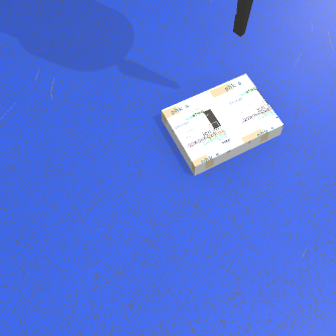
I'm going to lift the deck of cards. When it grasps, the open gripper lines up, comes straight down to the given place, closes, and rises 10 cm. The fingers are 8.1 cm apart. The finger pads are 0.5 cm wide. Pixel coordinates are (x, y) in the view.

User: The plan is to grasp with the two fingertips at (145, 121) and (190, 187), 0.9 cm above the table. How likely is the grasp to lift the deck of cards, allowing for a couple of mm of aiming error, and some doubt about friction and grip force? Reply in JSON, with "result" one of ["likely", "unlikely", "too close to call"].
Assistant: {"result": "unlikely"}
